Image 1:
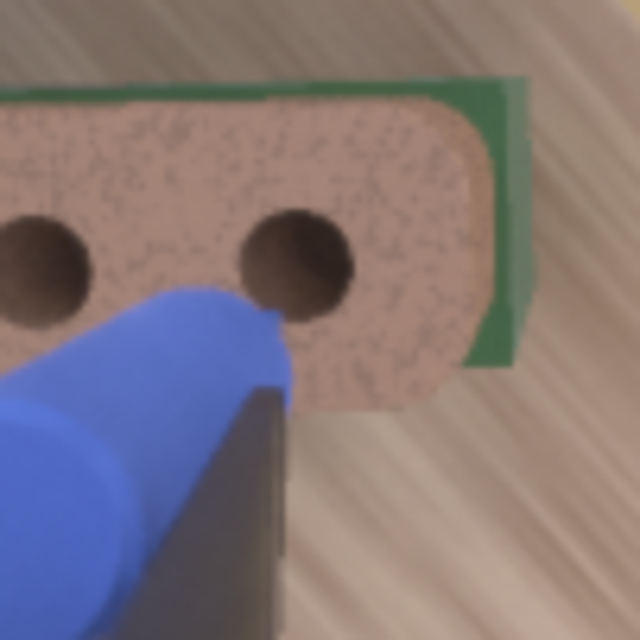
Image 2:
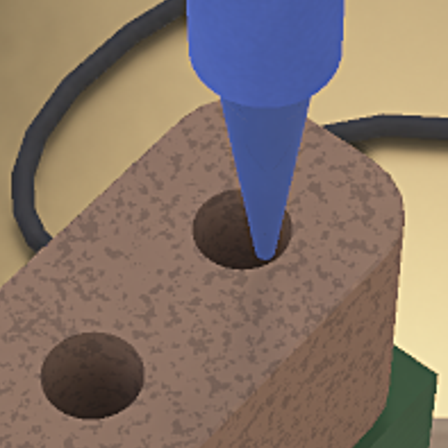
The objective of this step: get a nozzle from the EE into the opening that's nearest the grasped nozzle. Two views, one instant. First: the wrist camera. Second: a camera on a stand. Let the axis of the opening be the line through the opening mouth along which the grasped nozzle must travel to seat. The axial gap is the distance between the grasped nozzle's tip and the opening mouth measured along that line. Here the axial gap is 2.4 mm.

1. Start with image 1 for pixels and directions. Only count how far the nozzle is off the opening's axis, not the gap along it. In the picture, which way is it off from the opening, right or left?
left
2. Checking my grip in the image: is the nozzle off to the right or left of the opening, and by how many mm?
Left, 2.0 mm
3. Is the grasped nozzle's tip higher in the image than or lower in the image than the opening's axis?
Lower
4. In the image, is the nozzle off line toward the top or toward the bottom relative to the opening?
Toward the bottom
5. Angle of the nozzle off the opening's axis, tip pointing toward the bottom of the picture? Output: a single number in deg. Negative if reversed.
0
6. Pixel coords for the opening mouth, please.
(296, 266)
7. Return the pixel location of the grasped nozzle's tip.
(272, 321)
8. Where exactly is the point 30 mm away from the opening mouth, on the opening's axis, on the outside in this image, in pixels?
(238, 305)
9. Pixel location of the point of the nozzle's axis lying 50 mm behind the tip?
(151, 418)
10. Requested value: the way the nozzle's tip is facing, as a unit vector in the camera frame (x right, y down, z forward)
[-0.03, -0.09, 1.00]
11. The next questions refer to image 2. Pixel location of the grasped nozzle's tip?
(265, 251)
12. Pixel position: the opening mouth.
(242, 228)
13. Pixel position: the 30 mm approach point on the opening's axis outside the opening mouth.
(239, 54)
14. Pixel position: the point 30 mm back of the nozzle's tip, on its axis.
(265, 76)
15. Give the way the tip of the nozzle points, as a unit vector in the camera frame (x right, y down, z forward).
[-0.02, 0.48, 0.88]
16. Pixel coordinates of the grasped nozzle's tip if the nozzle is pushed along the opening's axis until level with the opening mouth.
(265, 264)
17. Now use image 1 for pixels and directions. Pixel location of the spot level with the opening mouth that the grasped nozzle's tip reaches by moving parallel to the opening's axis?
(276, 318)
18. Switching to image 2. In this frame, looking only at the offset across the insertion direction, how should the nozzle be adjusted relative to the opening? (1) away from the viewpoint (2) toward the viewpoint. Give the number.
1
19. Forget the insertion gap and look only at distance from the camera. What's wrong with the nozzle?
Too close to the camera.
